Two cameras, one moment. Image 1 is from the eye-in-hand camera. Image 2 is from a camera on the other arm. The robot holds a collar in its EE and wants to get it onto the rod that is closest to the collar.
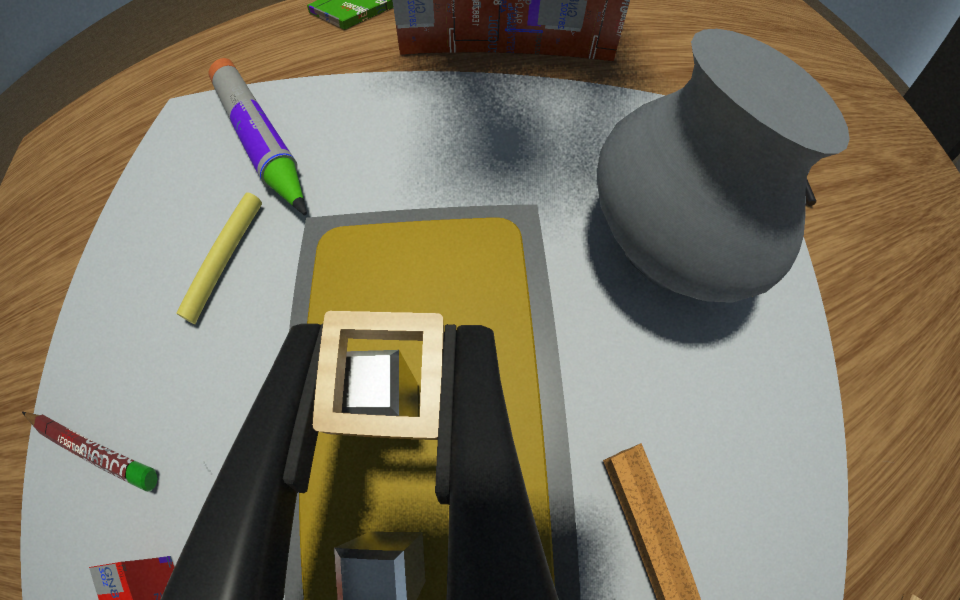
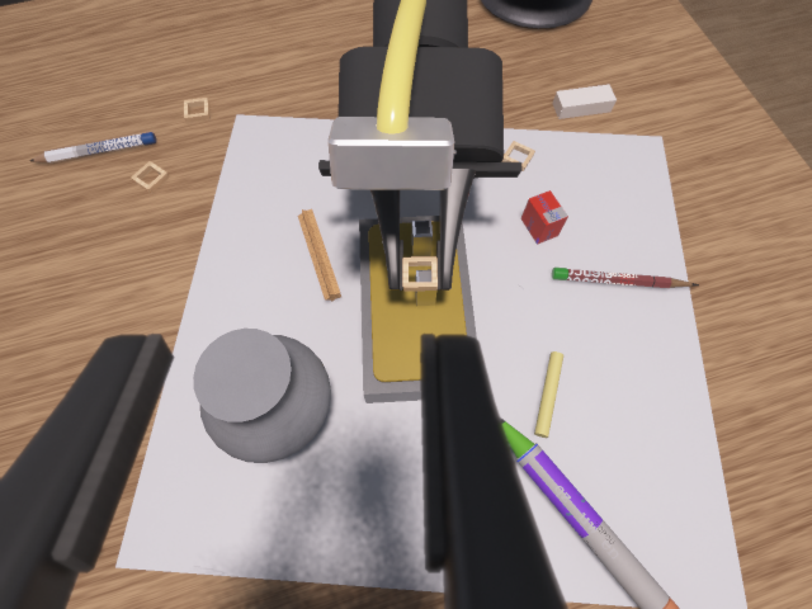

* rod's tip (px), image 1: (363, 381)
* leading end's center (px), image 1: (383, 378)
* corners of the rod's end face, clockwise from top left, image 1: (340, 356), (389, 355), (389, 406), (338, 406)
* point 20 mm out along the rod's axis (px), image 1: (325, 343)
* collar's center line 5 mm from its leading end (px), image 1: (378, 371)
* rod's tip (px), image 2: (426, 277)
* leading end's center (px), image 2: (420, 276)
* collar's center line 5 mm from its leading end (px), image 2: (420, 271)
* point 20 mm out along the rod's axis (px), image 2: (428, 261)
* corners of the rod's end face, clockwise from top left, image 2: (418, 271), (433, 270), (434, 284), (419, 285)
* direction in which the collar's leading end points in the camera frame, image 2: [0.04, 0.43, 0.90]
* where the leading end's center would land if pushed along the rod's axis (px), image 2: (420, 277)
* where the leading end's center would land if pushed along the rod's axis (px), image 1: (386, 381)
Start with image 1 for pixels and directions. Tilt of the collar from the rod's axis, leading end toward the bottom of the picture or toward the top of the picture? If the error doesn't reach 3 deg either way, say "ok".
ok
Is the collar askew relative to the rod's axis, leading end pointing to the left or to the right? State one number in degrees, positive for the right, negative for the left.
-2.1
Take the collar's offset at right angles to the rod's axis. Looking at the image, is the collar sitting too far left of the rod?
No
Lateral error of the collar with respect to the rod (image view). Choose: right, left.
Right
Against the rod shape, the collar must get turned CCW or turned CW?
CCW
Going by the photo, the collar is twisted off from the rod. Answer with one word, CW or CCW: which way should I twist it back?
CCW
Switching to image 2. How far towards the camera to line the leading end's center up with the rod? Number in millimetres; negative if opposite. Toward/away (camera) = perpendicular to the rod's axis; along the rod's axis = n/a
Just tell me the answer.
-0.3
